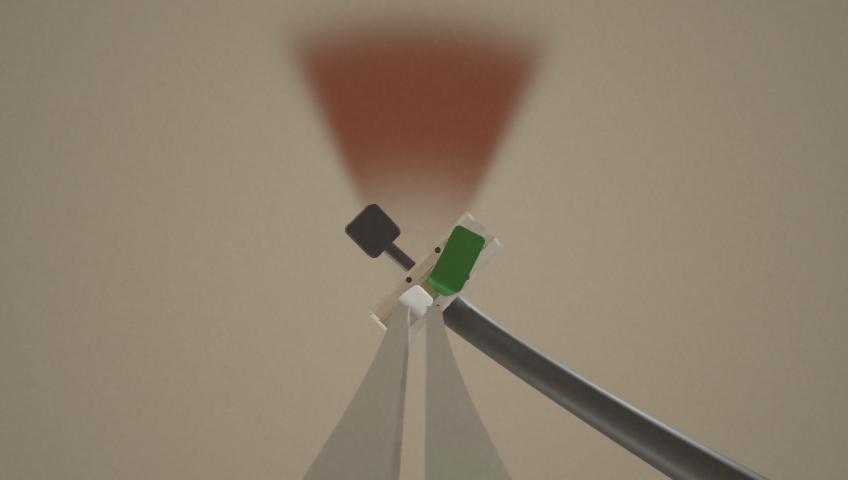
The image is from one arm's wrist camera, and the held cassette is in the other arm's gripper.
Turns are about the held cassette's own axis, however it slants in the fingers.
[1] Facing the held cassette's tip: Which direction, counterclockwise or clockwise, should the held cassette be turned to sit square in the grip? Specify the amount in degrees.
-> Clockwise, 17 degrees
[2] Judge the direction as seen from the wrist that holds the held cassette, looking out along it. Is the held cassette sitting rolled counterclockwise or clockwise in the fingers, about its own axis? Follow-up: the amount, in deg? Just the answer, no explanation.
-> Clockwise, 17 degrees
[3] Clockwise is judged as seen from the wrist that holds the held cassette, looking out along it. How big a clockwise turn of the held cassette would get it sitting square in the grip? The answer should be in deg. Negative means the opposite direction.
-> -17
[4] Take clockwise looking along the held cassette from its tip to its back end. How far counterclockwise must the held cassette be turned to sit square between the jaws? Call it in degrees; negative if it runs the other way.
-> -17
